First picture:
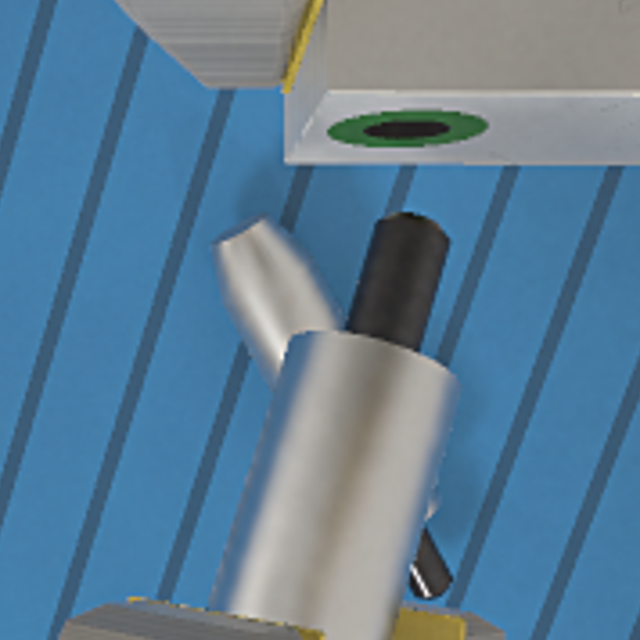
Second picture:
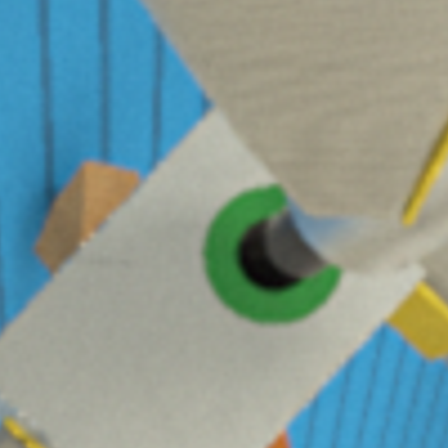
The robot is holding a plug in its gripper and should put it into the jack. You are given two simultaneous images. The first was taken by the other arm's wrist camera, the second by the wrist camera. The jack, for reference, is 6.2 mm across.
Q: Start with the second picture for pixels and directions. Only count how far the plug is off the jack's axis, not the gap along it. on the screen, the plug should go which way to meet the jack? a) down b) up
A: b
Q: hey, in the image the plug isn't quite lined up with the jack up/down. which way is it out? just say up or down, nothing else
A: down
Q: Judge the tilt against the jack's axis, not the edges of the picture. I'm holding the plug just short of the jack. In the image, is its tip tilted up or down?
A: Down
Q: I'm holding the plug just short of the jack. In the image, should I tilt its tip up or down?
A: Up
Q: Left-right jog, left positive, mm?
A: 0.7 mm
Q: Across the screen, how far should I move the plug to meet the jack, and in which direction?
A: 0.7 mm to the left
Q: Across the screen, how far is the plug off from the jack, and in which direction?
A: 0.7 mm to the right
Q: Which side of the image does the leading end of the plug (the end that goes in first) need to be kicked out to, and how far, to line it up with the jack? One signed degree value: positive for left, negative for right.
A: -19°
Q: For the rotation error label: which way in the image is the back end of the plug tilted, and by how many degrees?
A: Right, 19°
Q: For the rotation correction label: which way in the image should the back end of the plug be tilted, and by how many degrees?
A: Left, 19°
